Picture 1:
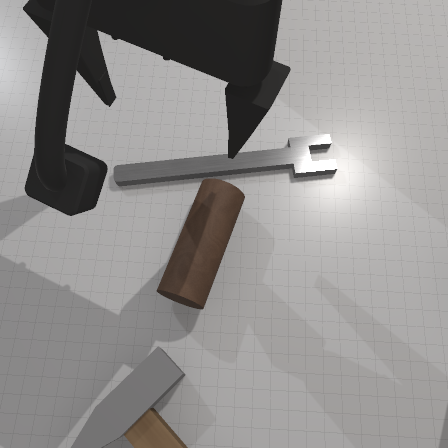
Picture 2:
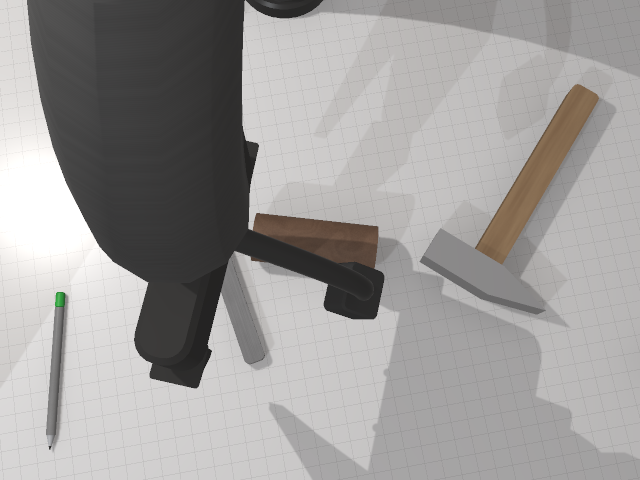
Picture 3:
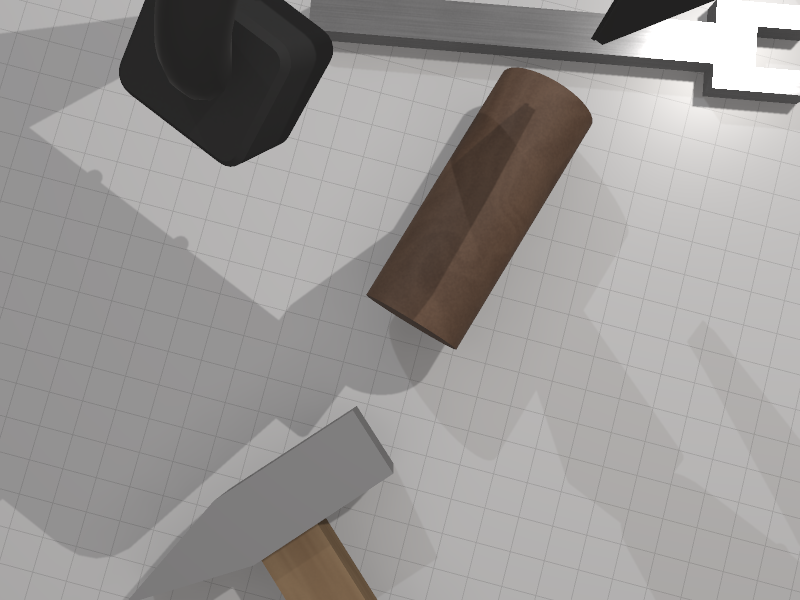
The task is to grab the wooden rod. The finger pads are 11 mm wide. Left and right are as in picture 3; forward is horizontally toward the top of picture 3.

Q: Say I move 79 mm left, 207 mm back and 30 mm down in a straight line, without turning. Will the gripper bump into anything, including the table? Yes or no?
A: No
